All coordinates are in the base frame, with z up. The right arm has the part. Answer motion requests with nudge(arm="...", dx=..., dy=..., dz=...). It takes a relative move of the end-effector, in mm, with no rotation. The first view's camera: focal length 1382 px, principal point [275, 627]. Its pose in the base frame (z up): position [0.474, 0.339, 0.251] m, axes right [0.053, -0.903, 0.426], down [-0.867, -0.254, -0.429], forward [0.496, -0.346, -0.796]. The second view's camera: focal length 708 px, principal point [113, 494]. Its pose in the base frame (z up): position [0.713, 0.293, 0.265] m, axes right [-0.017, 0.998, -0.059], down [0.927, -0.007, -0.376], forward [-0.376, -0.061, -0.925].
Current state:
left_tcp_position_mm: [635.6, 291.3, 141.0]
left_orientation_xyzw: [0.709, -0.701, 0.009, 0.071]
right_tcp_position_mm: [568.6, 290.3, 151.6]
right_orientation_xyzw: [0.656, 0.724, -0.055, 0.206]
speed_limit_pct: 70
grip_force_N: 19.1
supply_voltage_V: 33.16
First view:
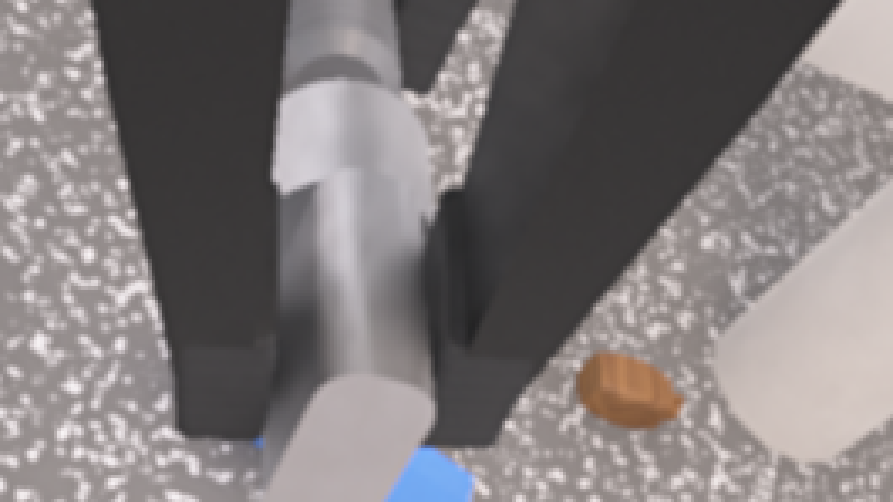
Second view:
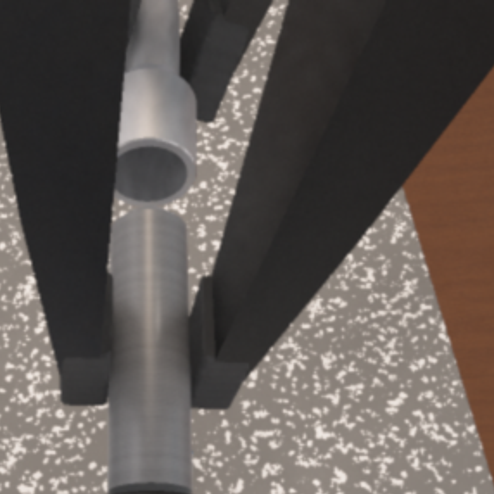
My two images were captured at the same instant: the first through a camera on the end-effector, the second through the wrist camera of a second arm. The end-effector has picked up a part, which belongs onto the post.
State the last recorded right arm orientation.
[0.656, 0.724, -0.055, 0.206]
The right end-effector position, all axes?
[568.6, 290.3, 151.6]
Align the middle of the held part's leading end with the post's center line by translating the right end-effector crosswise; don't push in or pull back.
nudge(arm="right", dx=0.0, dy=0.1, dz=0.0)
